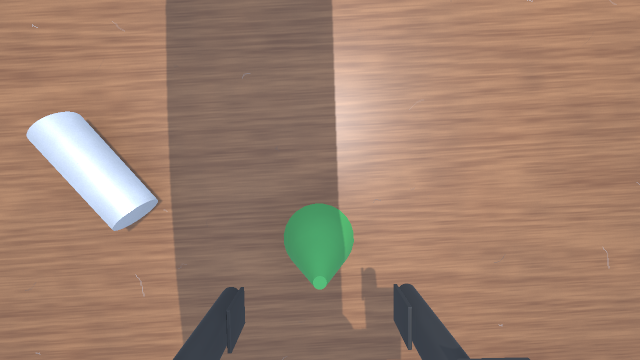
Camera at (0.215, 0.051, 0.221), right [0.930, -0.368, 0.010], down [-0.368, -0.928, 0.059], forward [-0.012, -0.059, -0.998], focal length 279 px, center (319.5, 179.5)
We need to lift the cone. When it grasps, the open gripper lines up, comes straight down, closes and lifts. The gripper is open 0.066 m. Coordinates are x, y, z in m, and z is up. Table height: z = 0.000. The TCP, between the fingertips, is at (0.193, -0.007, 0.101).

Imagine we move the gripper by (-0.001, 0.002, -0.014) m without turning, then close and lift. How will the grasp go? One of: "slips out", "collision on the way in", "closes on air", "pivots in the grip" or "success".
closes on air

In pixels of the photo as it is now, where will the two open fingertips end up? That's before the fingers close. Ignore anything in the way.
(249, 288) and (382, 285)

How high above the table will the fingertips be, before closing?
0.086 m

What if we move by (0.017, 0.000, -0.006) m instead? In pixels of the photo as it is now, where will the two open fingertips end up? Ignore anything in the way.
(281, 284) and (423, 282)

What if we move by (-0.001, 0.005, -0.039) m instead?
(257, 264) and (371, 261)

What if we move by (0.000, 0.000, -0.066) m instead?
(269, 255) and (366, 253)

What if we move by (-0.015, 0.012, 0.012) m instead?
(190, 306) and (355, 303)

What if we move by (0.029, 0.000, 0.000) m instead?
(306, 280) and (454, 277)

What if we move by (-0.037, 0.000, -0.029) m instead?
(195, 302) and (316, 300)
